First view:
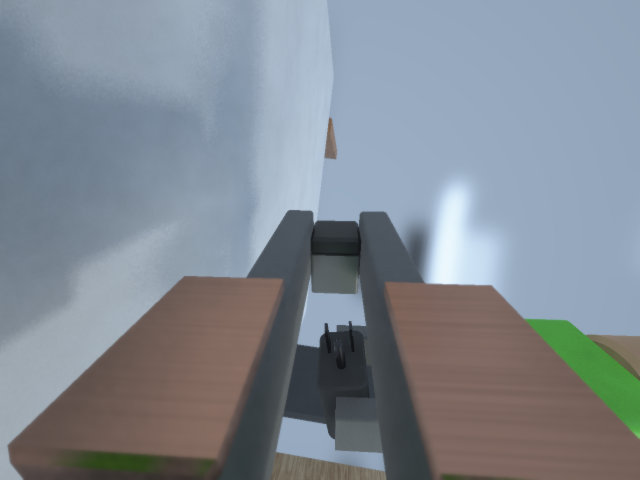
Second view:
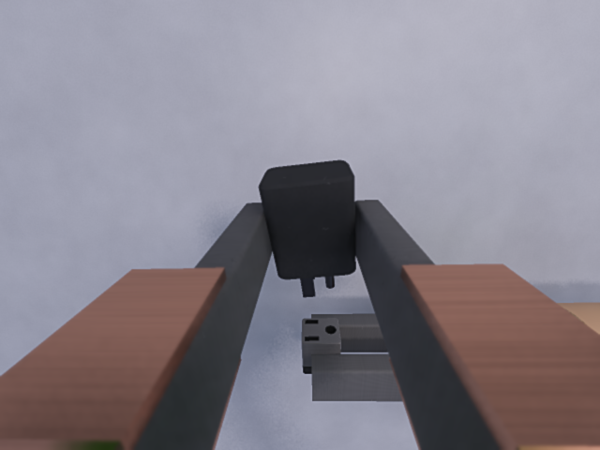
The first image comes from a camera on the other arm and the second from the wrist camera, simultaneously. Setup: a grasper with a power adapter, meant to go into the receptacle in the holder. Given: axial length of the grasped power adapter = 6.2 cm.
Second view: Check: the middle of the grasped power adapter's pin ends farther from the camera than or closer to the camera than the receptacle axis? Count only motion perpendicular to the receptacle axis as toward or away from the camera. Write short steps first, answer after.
The second view: tip at [319, 286], receptacle at [320, 329]
The first view: tip at [338, 333], receptacle at [335, 280]
Let g be the gap along the axis, d the offset away from the second view's camera, and s the offset to the right in the second view
s ≈ -0.5 mm
In the second view it looks 20.7 mm out along the axis: 0.71 g + 0.71 d = 20.7
In the first view it looks 2.1 mm across the axis (right is positive): -1.0 d + 0.03 s = 2.1
Solving: g = 31.3 mm, d = -2.1 mm
=> Closer

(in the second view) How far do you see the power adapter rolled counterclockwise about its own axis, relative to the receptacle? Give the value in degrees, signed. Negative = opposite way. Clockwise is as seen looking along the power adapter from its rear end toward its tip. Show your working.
Across its tip, its midline runs from [303, 288] to [334, 285]
Matched to the receptacle, that would run from [303, 288] to [334, 285]
So it's rolled about 0°
=> 0

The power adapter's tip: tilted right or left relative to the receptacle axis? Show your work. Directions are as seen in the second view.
Tip at [319, 286]
50 mm back along its center line: [308, 199]
If it were straight, that would be at [318, 193]
The difference has a component of 8.9 px left
At about 2.3 px/mm, that's 8.9 / 2.3 = 3.9 mm
Its rear end leans asin(3.9 / 50) = 4° that way, so its tip points right
=> Right

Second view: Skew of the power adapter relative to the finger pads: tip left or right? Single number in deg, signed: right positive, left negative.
5

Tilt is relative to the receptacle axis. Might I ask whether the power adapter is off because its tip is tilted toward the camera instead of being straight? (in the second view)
No
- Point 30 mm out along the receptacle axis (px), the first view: [333, 331]
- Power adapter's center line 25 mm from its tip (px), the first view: [343, 366]
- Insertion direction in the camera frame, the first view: [0.00, -0.92, -0.40]
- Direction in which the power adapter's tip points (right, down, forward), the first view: [-0.13, -0.88, -0.46]
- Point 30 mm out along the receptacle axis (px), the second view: [320, 286]
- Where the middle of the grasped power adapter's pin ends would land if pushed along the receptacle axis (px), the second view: [319, 332]
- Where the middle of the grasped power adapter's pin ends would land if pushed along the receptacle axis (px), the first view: [339, 279]
